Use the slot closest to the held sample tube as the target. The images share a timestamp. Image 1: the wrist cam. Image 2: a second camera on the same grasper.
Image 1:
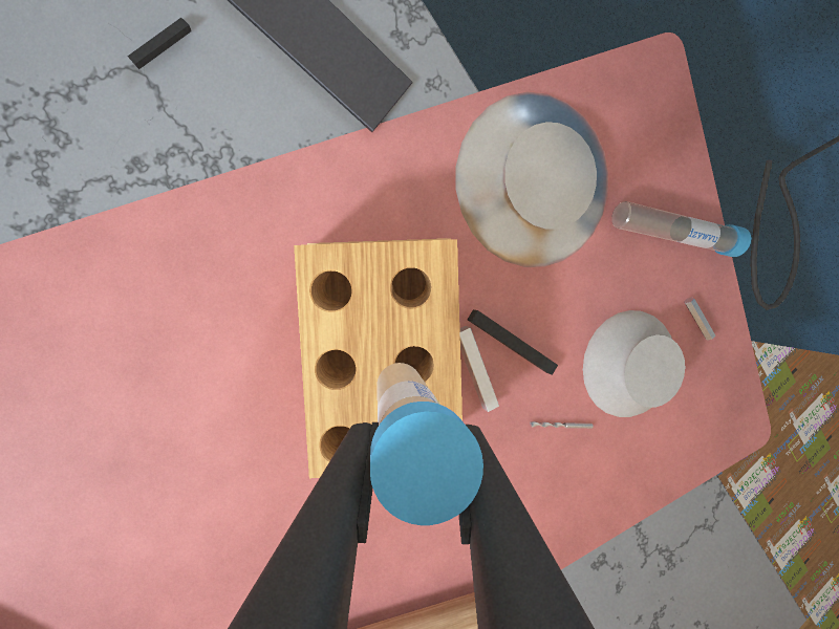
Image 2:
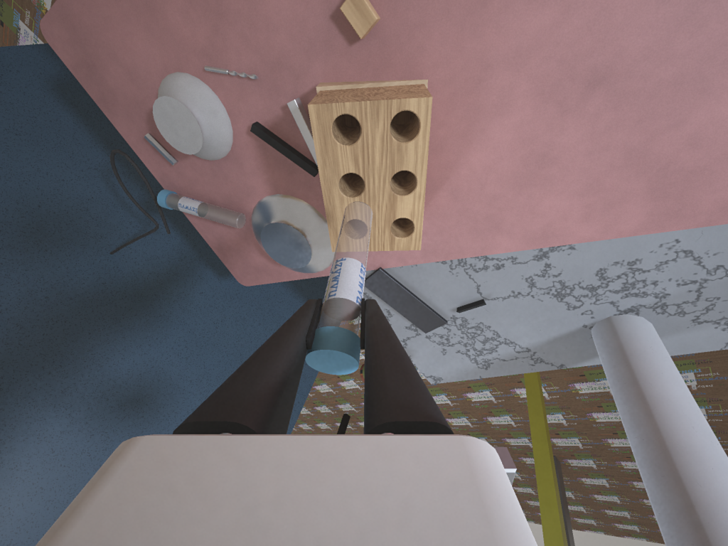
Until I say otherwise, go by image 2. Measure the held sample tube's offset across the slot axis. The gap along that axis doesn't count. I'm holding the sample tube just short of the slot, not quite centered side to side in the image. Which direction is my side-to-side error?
Rightward.
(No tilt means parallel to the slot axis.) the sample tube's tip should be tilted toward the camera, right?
no
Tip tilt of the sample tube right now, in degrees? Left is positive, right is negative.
-1.5°
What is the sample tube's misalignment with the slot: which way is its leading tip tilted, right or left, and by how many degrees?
Right, 1.5 degrees
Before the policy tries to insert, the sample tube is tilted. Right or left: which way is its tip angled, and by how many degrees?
Right, 1.5 degrees
